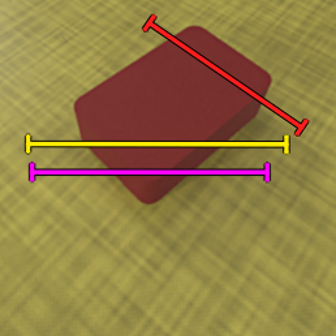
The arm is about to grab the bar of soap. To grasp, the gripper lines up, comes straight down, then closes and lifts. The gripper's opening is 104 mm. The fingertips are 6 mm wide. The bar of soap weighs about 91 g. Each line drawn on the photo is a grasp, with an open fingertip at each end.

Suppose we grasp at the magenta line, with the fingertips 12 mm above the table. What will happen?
It slips out as the fingers close.
